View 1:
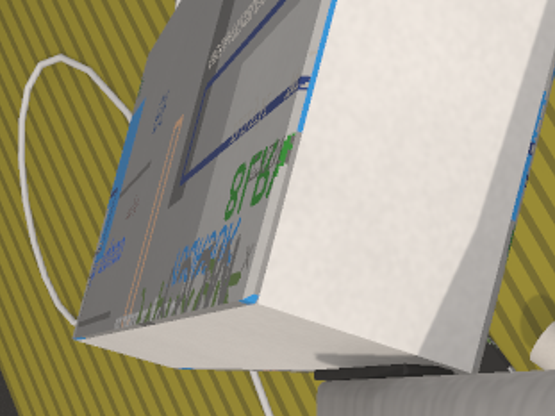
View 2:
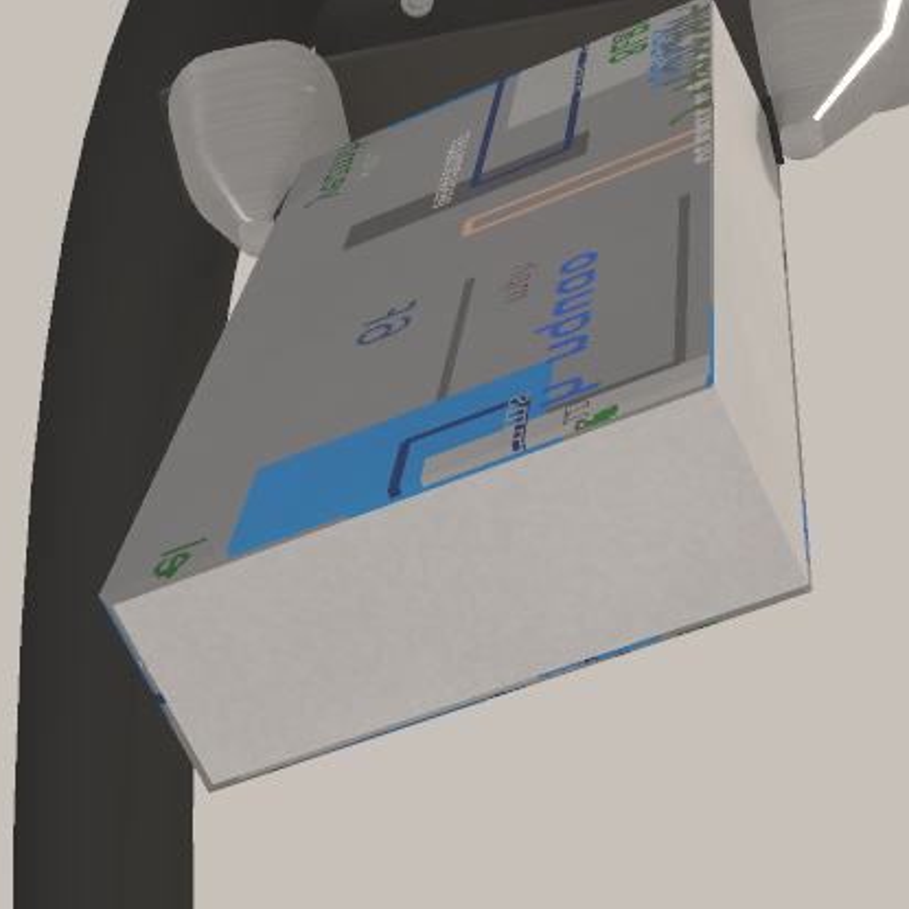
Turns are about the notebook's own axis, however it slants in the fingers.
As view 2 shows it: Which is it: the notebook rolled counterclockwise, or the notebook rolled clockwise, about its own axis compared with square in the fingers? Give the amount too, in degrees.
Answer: counterclockwise, 13 deg
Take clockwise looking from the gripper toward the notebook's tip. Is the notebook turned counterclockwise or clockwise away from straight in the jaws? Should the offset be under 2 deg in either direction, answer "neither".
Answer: clockwise
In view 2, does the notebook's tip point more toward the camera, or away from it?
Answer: toward
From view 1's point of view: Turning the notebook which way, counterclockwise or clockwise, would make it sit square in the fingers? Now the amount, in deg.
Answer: counterclockwise, 13 deg
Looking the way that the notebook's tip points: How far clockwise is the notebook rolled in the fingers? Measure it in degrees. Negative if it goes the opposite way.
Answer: 13
